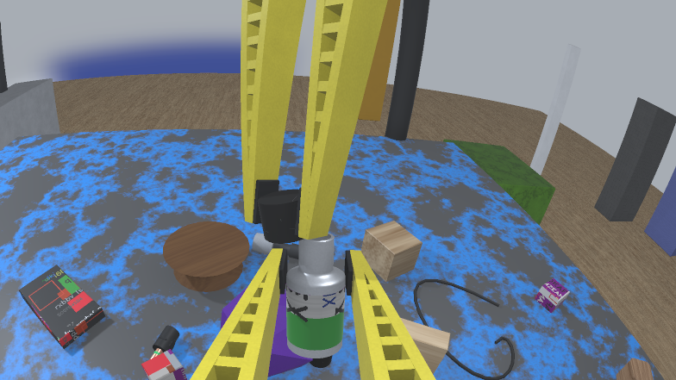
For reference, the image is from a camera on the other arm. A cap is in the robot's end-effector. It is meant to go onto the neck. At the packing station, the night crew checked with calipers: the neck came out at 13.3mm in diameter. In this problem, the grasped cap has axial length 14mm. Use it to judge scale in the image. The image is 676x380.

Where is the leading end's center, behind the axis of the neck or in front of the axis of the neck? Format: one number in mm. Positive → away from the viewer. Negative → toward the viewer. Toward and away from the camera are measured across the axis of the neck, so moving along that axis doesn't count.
-4.6

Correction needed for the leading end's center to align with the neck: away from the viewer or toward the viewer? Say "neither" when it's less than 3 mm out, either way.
away

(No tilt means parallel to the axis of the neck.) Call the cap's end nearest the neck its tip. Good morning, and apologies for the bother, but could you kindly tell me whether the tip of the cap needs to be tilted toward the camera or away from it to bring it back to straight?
Toward

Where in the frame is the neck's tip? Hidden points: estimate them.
(316, 236)

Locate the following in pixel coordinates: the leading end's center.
(288, 233)

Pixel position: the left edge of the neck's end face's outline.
(298, 235)

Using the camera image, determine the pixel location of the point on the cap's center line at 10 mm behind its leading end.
(284, 207)

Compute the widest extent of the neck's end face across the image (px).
35 px

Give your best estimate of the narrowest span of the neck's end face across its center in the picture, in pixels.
10 px

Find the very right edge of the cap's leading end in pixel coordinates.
(313, 230)

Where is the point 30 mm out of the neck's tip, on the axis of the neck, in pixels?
(318, 155)

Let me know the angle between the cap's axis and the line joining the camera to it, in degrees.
69°

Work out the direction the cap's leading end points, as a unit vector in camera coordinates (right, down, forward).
[0.12, 0.94, 0.32]

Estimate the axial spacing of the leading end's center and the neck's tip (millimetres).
2.1 mm

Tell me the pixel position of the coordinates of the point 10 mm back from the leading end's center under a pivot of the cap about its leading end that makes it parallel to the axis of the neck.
(288, 206)

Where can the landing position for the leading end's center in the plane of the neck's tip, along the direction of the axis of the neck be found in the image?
(288, 239)
